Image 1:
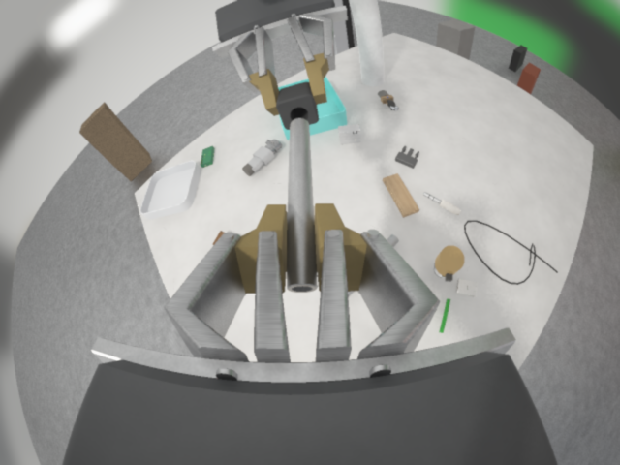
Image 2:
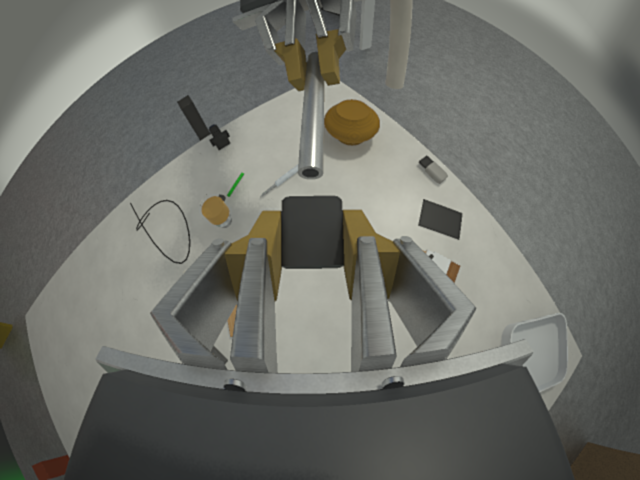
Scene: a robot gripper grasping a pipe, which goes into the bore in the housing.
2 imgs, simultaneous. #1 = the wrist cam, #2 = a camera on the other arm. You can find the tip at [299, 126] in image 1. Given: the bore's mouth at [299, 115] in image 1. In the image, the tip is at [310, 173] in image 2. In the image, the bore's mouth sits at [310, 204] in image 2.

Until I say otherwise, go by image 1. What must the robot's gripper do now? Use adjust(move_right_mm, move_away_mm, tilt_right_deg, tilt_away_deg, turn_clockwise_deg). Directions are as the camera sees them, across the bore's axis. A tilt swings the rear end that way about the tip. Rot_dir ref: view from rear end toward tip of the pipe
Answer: adjust(-0.2, 0.0, 0, -8, 0)
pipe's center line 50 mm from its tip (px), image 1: [300, 177]
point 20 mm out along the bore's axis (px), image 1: [299, 127]
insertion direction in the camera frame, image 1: [-0.04, -0.80, 0.60]
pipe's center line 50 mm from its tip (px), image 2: [313, 109]
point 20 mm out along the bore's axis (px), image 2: [310, 169]
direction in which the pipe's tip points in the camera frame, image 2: [-0.02, 0.96, -0.30]
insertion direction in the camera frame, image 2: [0.02, 0.99, -0.17]
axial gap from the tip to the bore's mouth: 18.1 mm
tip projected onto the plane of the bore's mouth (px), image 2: [310, 205]
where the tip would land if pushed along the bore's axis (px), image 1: [299, 115]
